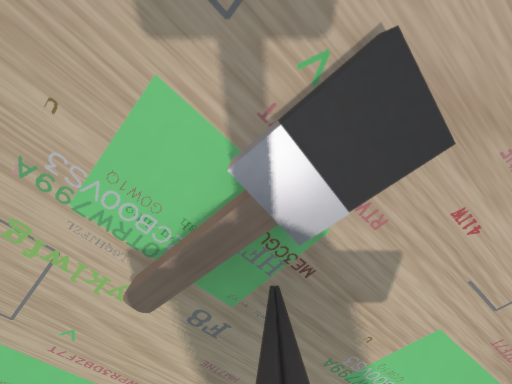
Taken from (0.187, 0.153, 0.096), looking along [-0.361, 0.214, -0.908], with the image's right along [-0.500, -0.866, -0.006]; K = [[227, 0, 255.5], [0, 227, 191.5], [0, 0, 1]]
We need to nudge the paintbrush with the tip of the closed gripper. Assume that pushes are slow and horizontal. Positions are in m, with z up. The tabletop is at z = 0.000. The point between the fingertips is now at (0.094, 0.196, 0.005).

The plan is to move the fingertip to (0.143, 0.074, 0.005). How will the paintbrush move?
It slides along with almost no turn.
